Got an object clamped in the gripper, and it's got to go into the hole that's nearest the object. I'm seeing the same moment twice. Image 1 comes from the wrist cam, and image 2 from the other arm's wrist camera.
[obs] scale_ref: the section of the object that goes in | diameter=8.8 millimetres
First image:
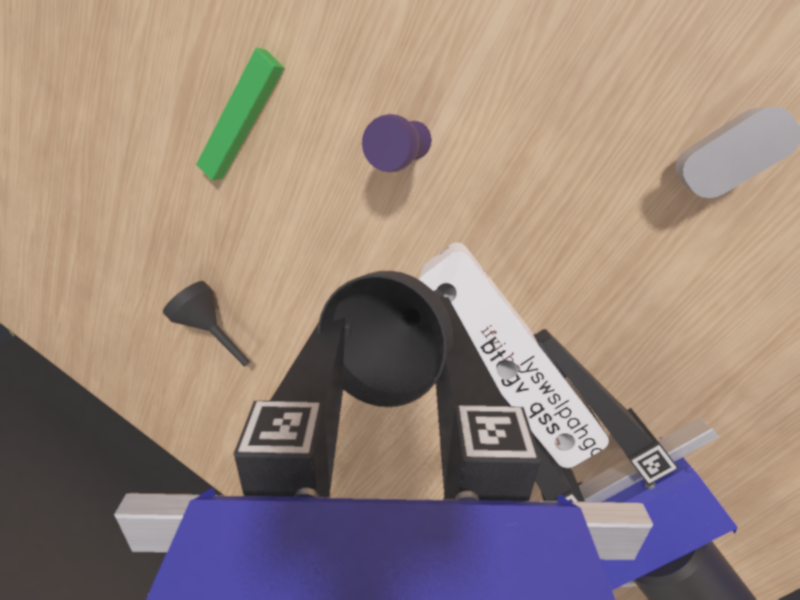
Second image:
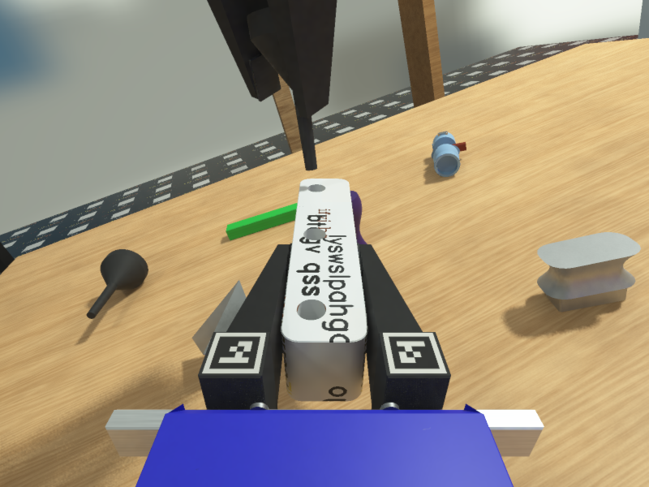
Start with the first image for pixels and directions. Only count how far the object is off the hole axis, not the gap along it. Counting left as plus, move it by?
-4.3 mm

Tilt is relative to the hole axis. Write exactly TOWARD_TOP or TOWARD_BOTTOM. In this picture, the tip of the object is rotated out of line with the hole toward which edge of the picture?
TOWARD_BOTTOM

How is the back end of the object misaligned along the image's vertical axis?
Tilted up

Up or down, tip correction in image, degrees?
Up 3°

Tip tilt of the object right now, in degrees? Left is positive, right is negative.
-12°

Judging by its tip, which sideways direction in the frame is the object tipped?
Right
